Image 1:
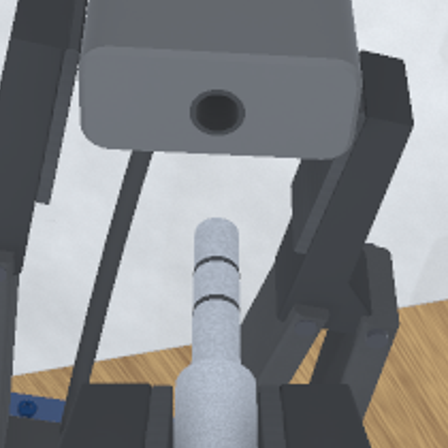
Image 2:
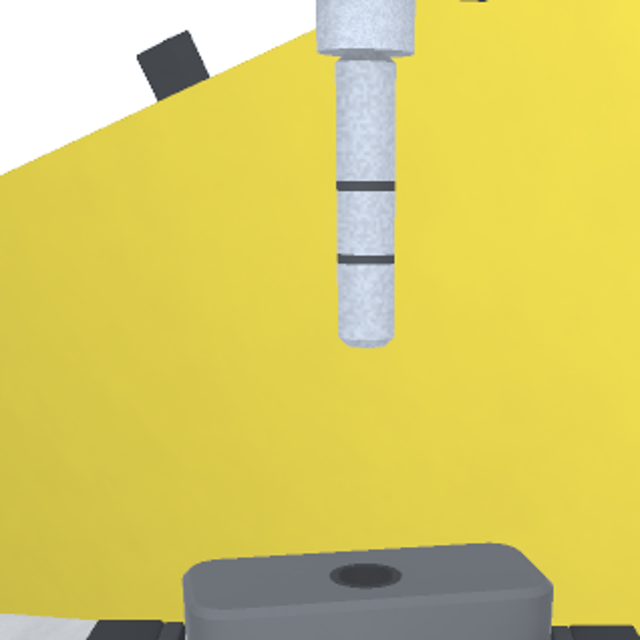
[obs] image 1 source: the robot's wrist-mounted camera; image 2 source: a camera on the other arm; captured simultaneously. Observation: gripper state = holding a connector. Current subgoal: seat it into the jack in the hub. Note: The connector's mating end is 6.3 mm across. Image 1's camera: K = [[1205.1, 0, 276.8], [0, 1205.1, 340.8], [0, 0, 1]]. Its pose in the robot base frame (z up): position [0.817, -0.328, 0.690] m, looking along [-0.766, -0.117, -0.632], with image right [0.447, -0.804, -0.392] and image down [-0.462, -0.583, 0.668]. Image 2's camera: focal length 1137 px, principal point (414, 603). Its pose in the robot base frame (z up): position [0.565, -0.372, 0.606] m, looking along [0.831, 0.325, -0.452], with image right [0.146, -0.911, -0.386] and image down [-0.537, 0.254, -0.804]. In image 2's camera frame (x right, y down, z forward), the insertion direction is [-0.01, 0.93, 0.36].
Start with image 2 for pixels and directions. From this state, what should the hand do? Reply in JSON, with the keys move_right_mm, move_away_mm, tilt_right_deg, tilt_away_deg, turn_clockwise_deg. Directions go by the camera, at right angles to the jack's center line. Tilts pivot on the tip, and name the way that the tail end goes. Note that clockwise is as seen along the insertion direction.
{"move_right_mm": -0.1, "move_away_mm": 0.2, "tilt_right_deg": 0, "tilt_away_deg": 0, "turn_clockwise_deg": 0}
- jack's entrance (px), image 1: (217, 112)
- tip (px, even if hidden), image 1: (216, 230)
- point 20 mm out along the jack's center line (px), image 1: (216, 193)
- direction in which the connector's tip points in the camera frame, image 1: [-0.03, -0.72, 0.69]
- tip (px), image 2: (366, 345)
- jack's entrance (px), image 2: (365, 575)
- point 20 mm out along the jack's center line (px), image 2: (365, 414)
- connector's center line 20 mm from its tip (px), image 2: (365, 156)
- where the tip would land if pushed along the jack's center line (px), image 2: (366, 576)
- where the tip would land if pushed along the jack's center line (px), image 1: (217, 114)

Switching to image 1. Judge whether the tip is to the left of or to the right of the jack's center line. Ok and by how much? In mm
0.0 mm
